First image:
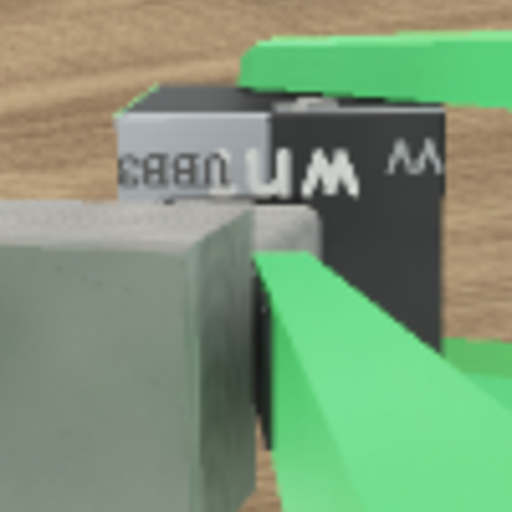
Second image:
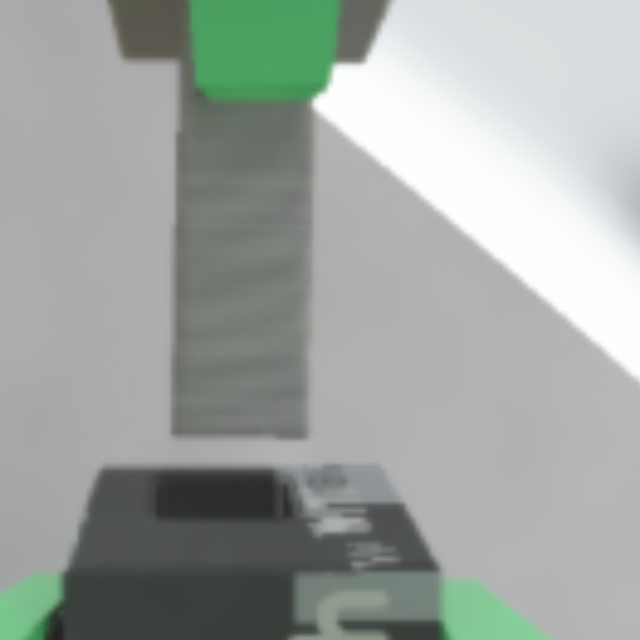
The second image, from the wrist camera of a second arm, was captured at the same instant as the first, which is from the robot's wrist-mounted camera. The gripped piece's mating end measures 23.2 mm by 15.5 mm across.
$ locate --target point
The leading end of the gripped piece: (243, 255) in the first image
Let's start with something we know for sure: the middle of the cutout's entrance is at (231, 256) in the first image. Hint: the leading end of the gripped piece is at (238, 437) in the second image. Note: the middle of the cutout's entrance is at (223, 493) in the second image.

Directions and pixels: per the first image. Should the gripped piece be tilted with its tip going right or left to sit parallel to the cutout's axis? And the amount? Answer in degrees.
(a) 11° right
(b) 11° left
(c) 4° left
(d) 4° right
b

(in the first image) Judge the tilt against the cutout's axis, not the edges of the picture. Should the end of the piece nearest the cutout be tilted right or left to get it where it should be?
left

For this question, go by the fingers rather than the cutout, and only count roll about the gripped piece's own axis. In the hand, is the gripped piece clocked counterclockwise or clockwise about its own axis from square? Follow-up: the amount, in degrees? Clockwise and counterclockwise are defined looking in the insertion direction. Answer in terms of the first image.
0°

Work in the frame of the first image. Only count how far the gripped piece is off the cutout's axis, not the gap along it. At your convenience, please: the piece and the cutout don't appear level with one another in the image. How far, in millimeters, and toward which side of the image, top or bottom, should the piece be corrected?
Toward the bottom, 2 mm

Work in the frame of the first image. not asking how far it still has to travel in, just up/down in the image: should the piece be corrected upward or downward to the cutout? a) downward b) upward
a

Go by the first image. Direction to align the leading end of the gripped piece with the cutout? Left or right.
Left

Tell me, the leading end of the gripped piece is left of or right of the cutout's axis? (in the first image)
Right
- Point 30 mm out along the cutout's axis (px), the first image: (206, 306)
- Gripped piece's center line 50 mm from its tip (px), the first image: (119, 341)
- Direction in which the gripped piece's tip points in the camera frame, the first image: [0.35, -0.21, 0.91]
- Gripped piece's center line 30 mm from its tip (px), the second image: (243, 185)
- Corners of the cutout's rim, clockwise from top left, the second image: (157, 472), (286, 472), (297, 517), (150, 518)
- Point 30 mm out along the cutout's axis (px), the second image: (222, 243)
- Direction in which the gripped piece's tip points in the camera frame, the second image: [-0.02, 1.00, 0.05]
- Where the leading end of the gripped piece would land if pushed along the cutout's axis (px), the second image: (238, 498)
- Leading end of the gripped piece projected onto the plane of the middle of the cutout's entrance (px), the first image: (248, 244)
